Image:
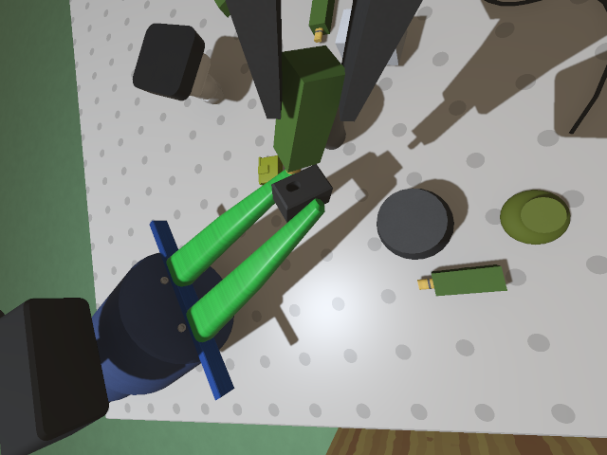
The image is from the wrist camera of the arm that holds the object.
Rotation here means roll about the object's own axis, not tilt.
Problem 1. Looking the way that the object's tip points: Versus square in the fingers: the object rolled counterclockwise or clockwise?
Counterclockwise
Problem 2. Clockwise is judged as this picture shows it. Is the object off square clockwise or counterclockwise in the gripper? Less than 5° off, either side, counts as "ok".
Counterclockwise
